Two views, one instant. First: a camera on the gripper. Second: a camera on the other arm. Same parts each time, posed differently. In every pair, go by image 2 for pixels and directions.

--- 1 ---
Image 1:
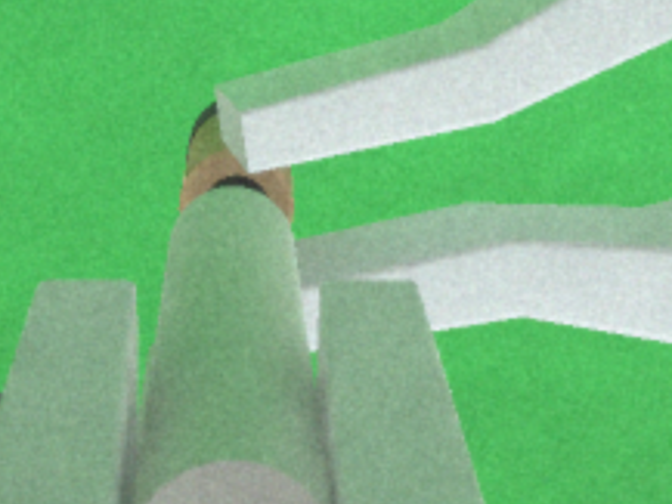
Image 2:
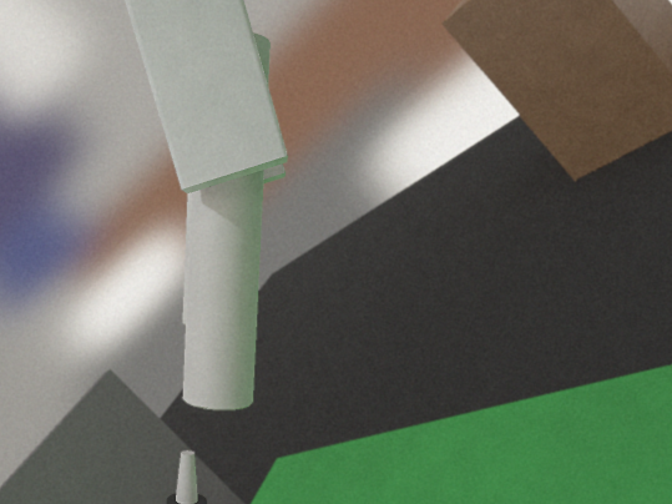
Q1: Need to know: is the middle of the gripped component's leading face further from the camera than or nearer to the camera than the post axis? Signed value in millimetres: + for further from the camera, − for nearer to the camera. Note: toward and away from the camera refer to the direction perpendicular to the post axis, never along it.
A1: -0.6
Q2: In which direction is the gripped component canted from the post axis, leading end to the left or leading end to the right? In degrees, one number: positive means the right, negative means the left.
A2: -1
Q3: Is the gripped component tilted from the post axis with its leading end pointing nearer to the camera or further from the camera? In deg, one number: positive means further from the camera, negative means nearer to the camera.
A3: 1
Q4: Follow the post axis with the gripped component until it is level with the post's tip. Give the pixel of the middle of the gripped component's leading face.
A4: [216, 454]

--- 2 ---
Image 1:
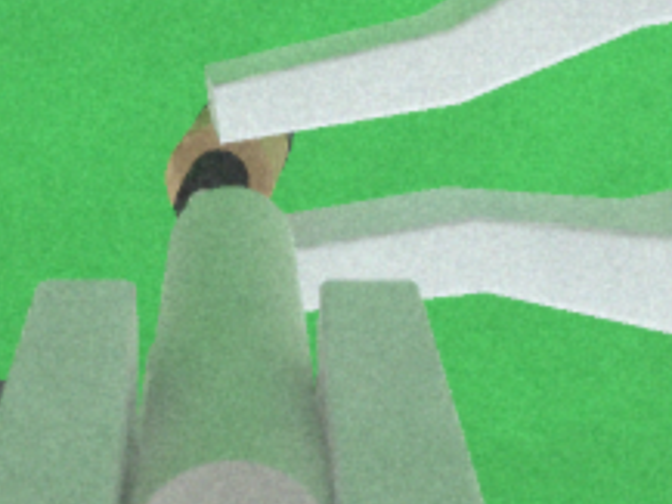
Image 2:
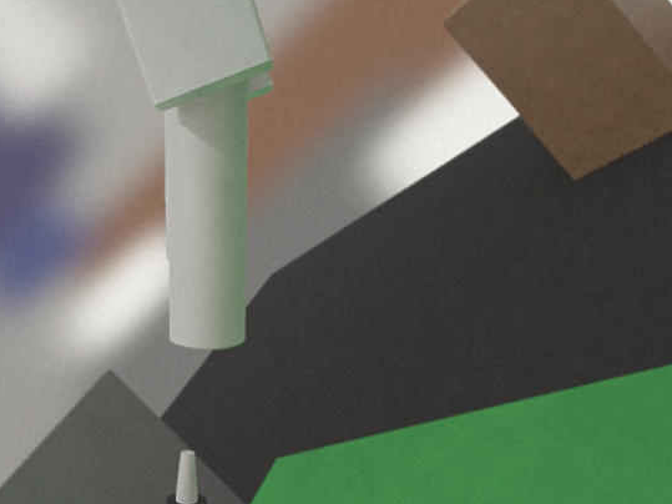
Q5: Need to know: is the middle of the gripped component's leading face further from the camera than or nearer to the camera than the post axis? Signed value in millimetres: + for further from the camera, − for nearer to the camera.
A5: -6.7
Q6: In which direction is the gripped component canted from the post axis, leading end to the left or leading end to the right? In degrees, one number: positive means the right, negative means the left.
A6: 1
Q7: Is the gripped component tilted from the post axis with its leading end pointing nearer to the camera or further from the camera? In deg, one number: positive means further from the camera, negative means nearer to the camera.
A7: 7
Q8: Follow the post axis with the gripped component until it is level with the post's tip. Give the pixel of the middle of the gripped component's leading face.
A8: [204, 467]

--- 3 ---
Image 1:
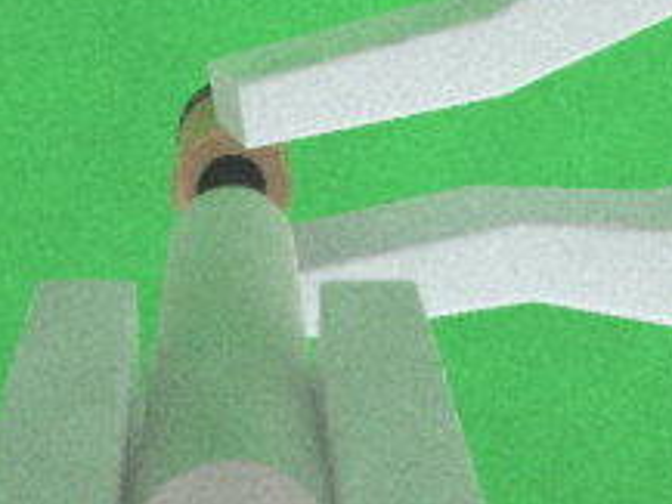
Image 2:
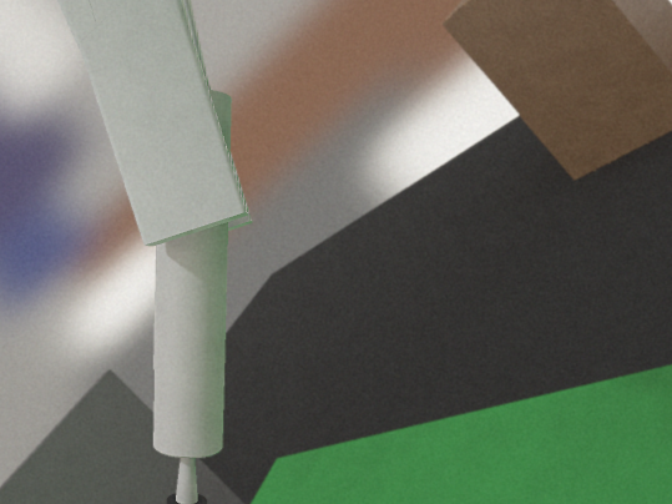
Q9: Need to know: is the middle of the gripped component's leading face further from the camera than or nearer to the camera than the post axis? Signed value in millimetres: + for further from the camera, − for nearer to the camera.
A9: 0.0
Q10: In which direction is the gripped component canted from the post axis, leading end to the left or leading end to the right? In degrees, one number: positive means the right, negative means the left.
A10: 0
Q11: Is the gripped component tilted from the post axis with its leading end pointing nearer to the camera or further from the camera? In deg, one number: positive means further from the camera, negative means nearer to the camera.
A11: 0
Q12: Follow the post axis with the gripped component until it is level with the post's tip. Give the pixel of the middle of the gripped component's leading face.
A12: [187, 452]

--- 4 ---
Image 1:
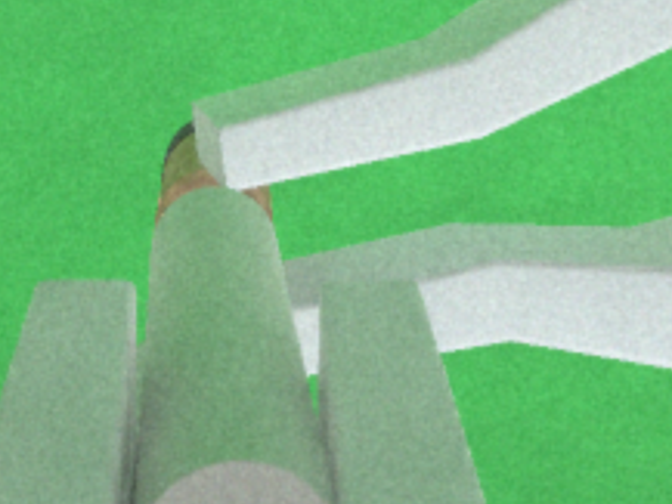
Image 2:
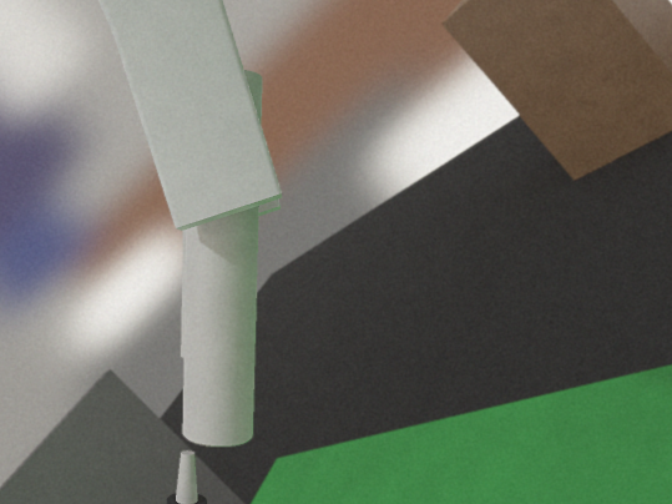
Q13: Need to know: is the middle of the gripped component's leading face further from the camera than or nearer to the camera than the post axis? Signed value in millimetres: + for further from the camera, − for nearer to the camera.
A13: -0.8
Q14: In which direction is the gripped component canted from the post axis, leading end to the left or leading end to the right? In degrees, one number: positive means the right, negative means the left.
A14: 0
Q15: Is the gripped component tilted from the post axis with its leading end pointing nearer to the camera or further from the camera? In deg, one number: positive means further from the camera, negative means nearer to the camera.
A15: 2
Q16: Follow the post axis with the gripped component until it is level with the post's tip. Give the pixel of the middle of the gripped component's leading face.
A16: [217, 455]

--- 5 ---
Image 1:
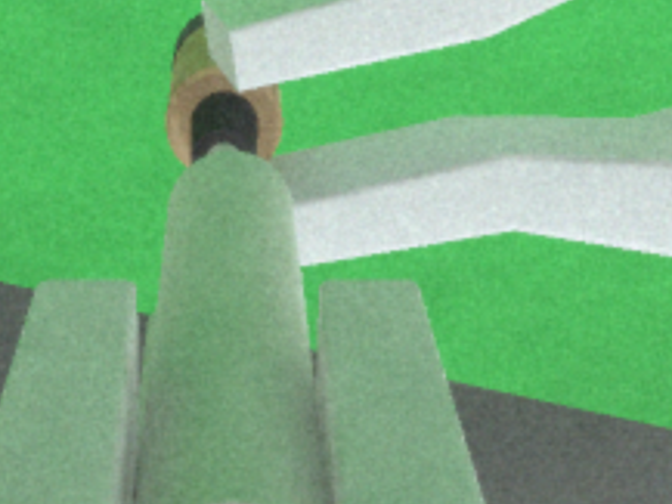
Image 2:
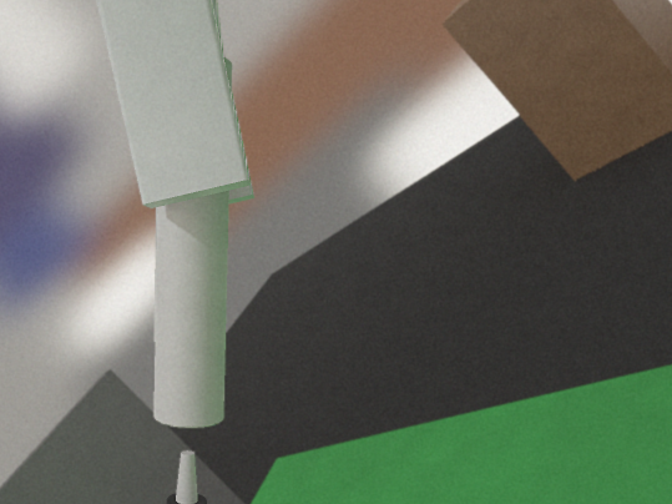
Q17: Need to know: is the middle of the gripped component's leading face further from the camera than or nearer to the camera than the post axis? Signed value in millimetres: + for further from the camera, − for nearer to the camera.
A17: -0.7
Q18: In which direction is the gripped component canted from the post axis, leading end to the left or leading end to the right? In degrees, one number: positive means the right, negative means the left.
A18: 0
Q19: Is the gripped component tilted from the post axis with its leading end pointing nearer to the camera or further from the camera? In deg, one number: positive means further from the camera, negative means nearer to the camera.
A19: 0
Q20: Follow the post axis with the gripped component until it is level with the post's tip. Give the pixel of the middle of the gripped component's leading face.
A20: [187, 454]
